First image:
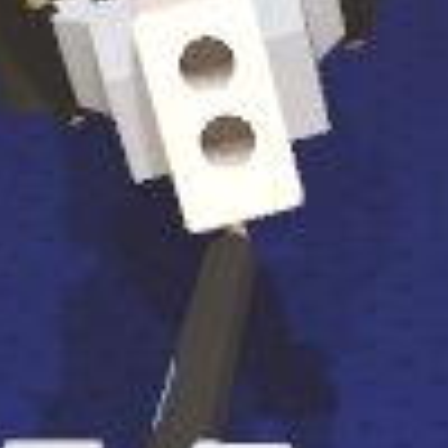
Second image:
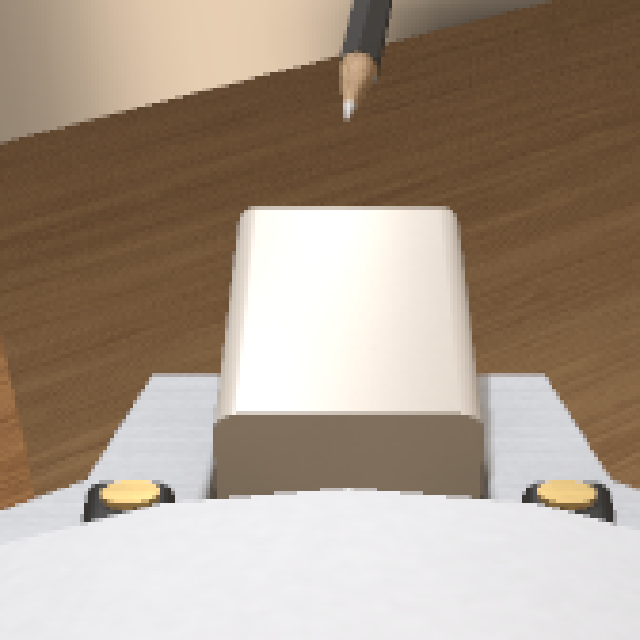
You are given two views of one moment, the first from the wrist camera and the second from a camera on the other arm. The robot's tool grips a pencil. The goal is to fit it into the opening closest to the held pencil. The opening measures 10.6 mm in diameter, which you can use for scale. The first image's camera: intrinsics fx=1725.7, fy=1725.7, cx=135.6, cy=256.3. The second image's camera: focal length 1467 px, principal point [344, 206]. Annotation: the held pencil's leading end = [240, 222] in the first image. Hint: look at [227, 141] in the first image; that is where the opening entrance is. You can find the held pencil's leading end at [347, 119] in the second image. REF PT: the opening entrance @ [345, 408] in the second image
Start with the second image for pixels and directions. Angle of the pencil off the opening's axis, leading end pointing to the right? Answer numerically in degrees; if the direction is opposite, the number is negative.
-6
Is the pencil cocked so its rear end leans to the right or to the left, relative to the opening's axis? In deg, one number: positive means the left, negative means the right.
-6
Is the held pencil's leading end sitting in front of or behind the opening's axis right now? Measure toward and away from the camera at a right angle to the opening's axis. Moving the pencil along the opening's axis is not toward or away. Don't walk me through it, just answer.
in front
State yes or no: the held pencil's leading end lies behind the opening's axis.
no
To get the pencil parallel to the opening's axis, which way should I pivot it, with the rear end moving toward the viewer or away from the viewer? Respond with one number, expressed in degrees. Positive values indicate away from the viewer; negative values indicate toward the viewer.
2
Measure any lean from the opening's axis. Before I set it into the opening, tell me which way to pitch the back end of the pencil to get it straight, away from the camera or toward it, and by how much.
Away from the camera by 2°
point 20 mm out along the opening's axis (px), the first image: [232, 167]
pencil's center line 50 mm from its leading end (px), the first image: [213, 328]
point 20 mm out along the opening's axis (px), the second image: [345, 309]
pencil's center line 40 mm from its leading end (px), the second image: [371, 8]
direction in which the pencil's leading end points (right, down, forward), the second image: [-0.11, 0.54, -0.84]
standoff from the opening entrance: 66.5 mm
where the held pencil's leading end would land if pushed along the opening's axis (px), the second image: [346, 387]
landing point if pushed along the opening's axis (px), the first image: [223, 126]
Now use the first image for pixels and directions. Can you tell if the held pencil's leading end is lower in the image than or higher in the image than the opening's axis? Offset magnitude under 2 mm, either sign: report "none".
higher
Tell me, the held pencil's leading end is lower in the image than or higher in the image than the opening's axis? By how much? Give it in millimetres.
higher, 3.0 mm
